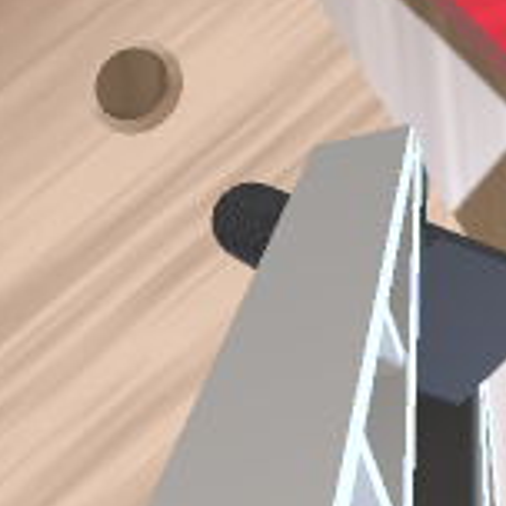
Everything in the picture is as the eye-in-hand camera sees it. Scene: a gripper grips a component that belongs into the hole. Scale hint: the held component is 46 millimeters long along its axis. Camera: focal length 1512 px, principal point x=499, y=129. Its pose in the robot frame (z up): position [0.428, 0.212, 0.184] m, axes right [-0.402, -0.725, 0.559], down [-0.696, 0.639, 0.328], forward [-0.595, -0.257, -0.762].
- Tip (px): x=248, y=219
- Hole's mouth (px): x=136, y=87
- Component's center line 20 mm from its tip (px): x=319, y=255
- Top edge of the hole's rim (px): x=132, y=51
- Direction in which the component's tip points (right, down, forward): [-0.46, -0.11, 0.88]
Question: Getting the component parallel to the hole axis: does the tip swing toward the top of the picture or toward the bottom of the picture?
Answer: Up
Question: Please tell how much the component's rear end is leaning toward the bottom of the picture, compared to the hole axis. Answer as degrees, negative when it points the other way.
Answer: -14
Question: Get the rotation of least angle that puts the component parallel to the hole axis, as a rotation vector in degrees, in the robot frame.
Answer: [-2, -15, 0]
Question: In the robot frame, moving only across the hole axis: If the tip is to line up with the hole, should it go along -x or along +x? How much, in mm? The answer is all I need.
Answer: 3.2 mm +x
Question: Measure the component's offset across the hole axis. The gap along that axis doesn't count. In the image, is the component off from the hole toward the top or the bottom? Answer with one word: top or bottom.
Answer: bottom
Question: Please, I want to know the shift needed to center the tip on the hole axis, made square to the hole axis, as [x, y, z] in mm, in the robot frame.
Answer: [3.2, -2.5, 0.0]
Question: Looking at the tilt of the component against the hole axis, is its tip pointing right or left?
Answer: Right
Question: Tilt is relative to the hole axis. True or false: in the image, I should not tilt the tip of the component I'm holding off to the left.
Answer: False
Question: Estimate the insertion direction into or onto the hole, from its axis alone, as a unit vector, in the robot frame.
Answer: [0.00, 0.00, -1.00]
